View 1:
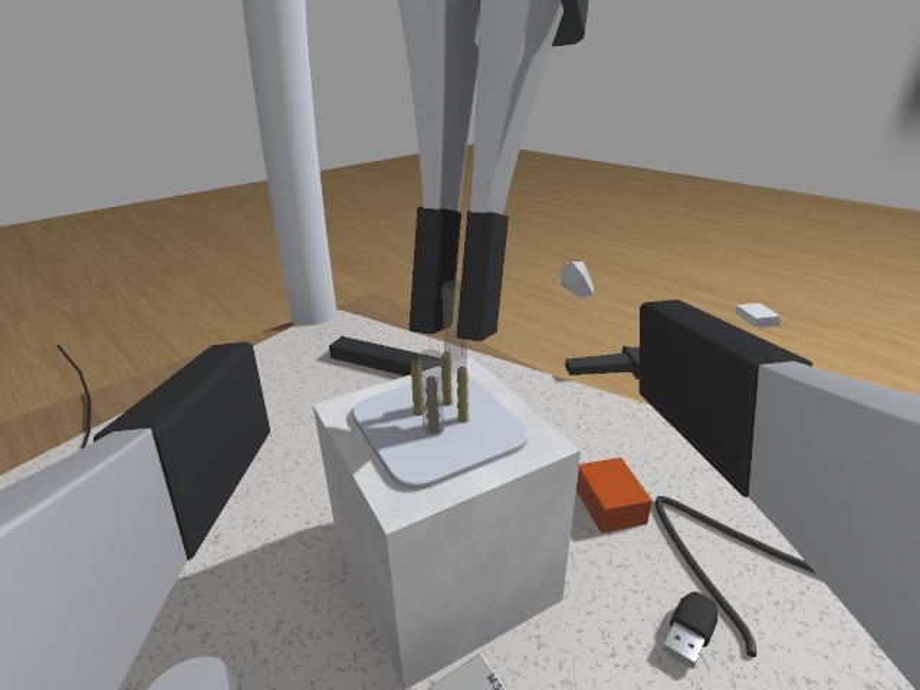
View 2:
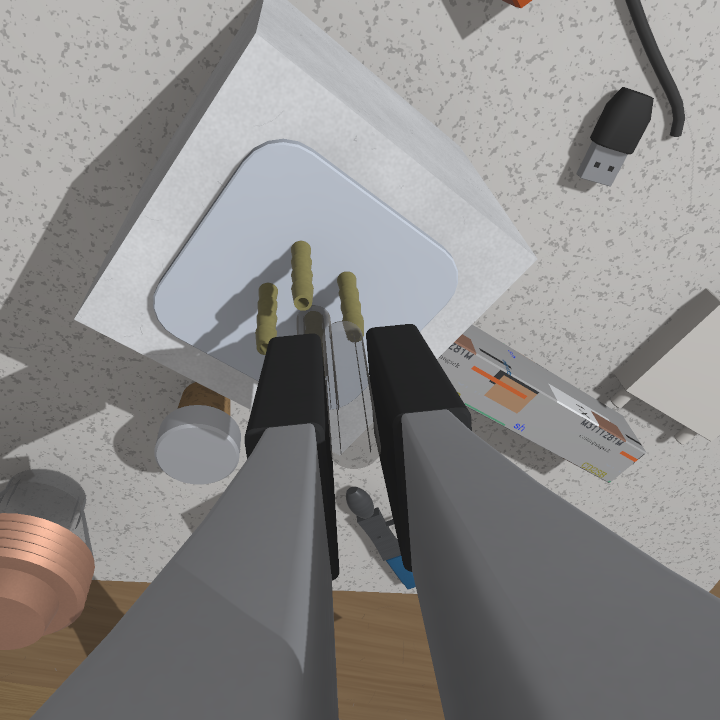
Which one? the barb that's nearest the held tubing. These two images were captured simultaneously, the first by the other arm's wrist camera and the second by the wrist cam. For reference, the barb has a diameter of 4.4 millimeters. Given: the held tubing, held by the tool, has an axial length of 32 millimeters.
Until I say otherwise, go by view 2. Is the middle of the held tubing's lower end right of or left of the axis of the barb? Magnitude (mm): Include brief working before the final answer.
Leading end at [342, 337], barb at [355, 335]
Gap along the axis ≈ 0.2 mm
Pushed straight on, it lands at [342, 336]
Its miss has a component of 12.8 px left
Scale that way ≈ 5.13 px/mm
Offset = 12.8 / 5.13 = 2.5 mm
=> Left, 2.5 mm
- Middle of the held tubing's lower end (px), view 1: [455, 367]
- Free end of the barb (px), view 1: [462, 369]
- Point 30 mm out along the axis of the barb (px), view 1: [461, 291]
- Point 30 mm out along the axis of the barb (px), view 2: [371, 439]
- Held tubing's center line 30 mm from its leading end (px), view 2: [354, 442]
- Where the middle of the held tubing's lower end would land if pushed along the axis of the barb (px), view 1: [455, 368]
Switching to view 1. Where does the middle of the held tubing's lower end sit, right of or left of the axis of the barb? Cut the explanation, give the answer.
Left
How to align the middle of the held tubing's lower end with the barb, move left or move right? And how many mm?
Right, 2.4 mm
